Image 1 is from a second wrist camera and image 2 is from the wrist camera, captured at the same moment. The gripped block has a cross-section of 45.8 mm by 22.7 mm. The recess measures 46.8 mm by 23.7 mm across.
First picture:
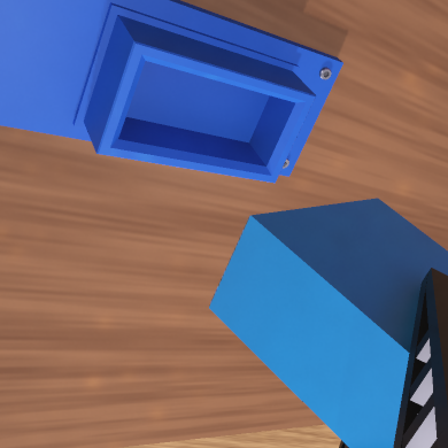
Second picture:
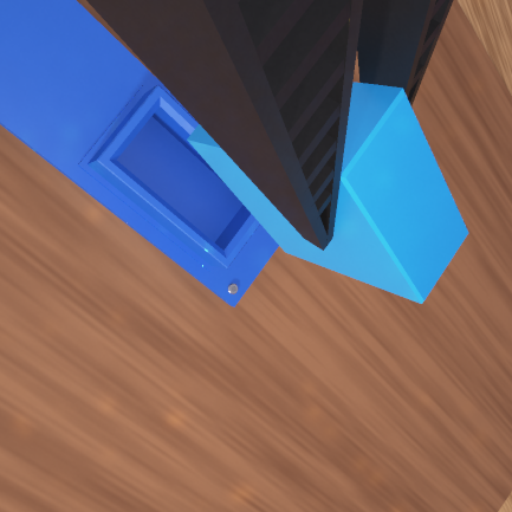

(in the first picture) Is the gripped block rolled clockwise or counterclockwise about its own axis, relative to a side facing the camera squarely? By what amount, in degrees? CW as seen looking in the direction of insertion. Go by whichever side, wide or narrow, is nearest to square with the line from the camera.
31° counterclockwise

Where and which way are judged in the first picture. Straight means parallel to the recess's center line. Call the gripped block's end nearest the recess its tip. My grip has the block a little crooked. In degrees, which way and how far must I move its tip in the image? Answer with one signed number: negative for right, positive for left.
-13°

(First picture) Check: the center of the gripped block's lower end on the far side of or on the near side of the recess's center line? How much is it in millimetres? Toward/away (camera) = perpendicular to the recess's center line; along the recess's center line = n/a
0.3 mm to the near side

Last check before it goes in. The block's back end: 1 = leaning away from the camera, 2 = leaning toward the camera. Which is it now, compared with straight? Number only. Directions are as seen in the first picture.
1

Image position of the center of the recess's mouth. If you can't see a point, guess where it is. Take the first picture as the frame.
[215, 123]

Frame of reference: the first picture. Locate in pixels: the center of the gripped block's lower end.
[301, 244]

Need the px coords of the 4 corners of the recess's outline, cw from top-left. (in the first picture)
[147, 63], [298, 105], [268, 169], [119, 142]

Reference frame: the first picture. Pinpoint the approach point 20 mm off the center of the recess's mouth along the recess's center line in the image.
[239, 158]

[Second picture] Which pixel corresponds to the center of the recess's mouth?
[195, 181]

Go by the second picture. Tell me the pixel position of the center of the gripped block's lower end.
[263, 169]

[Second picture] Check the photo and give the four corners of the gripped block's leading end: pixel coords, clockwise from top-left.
[239, 73], [323, 193], [283, 248], [188, 139]

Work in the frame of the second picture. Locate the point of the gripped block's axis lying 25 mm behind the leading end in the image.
[328, 186]

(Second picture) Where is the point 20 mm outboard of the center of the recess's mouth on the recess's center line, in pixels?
[214, 178]

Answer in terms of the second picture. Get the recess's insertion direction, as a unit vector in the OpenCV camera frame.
[-0.52, -0.19, 0.83]

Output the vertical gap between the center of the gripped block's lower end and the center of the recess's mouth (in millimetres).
58.8

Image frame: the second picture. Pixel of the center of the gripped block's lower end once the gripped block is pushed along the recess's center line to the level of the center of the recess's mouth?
[195, 180]

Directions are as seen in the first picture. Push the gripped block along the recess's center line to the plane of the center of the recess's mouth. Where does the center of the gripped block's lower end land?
[215, 121]

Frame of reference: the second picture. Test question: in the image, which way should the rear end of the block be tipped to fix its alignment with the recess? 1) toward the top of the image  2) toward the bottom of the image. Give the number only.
1
